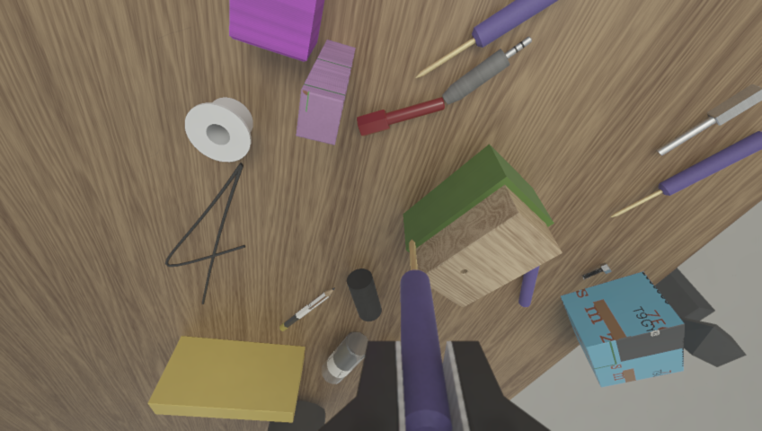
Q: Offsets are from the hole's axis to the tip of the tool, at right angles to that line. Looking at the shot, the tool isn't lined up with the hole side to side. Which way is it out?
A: Left
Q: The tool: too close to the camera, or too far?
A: Too close
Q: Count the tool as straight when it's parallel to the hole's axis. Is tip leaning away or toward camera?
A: away
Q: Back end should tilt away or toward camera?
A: away
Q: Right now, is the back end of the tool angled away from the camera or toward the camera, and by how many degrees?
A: Toward the camera, 19 degrees
